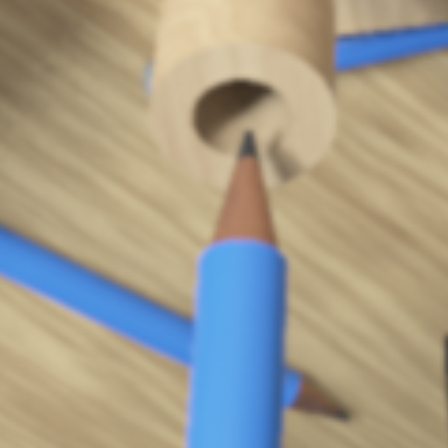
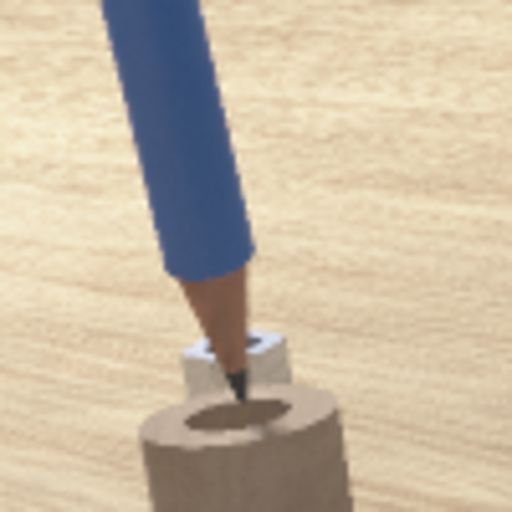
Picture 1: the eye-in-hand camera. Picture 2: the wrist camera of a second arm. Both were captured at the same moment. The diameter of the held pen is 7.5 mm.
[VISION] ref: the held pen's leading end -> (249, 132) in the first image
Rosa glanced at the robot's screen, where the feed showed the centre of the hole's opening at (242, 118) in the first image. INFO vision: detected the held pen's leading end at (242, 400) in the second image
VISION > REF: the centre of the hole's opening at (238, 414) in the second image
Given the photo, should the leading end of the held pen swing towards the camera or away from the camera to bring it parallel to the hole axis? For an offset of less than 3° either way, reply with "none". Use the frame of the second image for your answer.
Towards

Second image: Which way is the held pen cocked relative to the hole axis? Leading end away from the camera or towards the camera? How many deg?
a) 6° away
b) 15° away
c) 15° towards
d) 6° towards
b

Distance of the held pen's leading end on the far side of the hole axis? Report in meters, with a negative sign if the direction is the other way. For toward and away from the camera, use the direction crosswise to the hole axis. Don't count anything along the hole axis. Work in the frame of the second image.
-0.001
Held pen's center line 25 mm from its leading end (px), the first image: (237, 388)
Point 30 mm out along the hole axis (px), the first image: (225, 371)
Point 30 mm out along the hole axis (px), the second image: (180, 55)
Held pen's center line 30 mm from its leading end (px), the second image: (165, 69)
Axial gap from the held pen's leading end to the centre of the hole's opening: 0.001 m
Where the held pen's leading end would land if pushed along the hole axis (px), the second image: (244, 415)
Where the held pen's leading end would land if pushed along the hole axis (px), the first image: (249, 122)
